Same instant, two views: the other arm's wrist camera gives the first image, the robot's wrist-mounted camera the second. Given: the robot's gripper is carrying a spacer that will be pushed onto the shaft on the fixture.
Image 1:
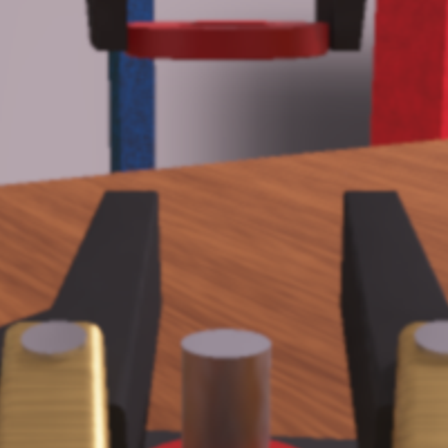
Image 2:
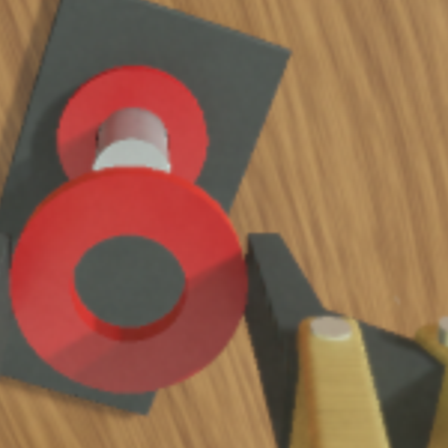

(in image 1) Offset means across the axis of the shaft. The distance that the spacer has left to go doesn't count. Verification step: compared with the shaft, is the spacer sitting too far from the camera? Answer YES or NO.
YES
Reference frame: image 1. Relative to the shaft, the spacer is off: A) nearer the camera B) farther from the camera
B
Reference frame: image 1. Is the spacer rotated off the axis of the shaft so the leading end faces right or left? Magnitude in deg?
right, 1°
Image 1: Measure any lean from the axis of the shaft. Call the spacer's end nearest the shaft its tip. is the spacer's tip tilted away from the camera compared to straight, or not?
no
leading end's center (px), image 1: [225, 54]
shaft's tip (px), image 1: [226, 342]
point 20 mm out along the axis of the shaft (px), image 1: [226, 232]
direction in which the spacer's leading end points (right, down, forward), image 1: [0.00, 0.98, 0.21]
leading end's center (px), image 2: [129, 276]
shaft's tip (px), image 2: [131, 176]
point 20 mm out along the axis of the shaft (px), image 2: [130, 212]
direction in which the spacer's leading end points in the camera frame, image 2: [0.01, -0.39, 0.92]
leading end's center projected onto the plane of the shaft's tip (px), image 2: [131, 169]
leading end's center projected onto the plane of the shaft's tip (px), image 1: [224, 340]
